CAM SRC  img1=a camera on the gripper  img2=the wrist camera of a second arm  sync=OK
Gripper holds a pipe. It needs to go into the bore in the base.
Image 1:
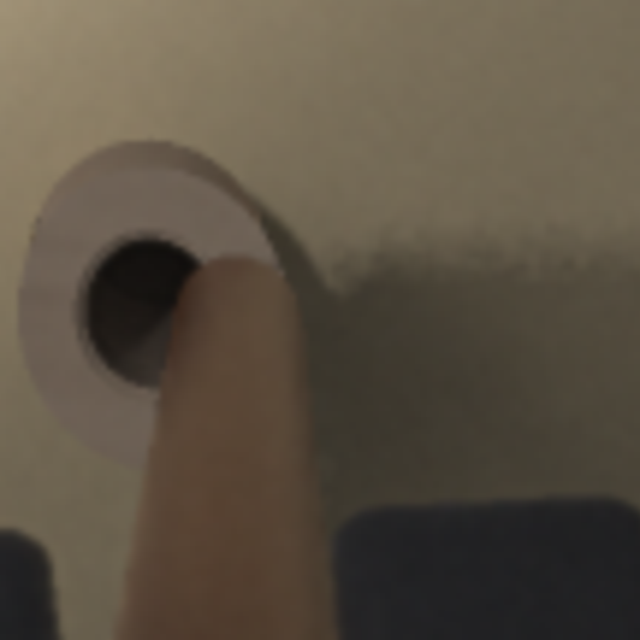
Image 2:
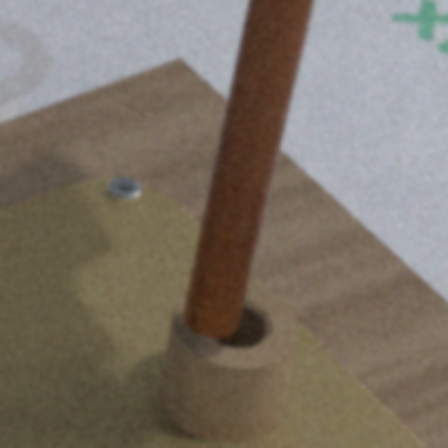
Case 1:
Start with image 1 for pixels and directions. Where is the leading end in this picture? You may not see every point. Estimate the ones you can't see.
(239, 324)
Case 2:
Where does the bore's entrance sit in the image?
(153, 315)
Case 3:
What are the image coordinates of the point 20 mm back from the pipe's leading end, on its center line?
(235, 417)
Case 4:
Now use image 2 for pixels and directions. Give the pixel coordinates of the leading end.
(210, 317)
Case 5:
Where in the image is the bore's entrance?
(235, 322)
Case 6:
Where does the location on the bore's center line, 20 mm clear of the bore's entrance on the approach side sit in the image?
(257, 196)
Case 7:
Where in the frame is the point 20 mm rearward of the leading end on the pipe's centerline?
(240, 185)
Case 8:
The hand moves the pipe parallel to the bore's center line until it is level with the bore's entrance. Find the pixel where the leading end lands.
(207, 338)
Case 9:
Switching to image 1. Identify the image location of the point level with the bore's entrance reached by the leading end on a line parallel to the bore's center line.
(235, 311)
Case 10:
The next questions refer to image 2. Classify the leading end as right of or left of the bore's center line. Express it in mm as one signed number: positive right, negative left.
-2.9
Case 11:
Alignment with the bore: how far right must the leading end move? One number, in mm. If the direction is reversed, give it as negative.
2.9
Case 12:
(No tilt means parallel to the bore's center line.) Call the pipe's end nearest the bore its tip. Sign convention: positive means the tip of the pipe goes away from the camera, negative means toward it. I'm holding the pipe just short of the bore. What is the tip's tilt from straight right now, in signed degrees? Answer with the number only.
-2.5
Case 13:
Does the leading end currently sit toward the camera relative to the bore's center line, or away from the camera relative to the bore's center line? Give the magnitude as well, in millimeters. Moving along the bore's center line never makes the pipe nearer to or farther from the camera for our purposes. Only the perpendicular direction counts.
toward, 3.5 mm
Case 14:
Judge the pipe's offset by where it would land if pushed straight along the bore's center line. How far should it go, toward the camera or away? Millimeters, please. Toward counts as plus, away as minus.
-3.5 mm
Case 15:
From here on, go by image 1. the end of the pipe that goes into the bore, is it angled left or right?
right
